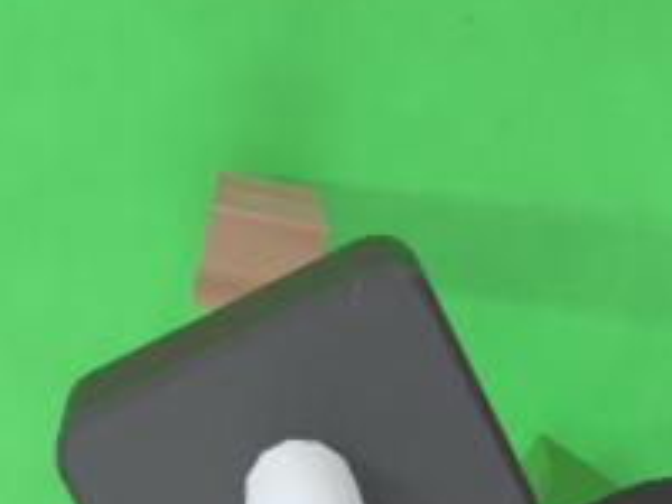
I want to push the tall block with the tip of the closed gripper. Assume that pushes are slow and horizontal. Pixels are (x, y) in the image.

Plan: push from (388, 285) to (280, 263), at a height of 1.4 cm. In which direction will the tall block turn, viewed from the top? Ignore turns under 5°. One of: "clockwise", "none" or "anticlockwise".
clockwise
